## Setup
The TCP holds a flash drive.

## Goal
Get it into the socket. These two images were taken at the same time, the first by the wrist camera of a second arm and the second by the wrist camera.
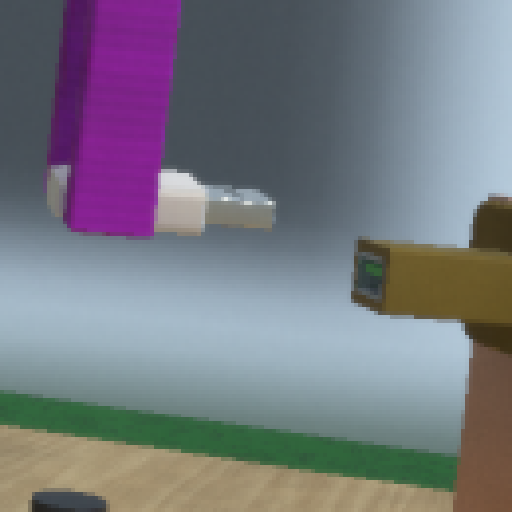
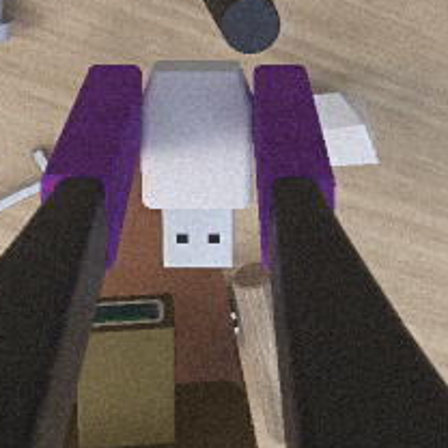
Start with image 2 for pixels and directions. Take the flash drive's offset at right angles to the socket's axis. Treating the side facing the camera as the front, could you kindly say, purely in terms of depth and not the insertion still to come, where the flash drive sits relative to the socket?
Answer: In front of it
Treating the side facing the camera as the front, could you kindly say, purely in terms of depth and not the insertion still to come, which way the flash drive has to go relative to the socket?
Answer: Toward the back
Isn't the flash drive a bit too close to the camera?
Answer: Yes
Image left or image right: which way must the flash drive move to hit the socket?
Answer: Image left
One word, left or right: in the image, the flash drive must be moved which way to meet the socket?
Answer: left
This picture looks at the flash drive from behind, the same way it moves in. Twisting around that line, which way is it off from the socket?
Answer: Clockwise.
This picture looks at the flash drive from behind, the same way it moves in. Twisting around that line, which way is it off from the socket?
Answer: Clockwise.
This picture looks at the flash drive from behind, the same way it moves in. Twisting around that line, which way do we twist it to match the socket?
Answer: Counterclockwise.
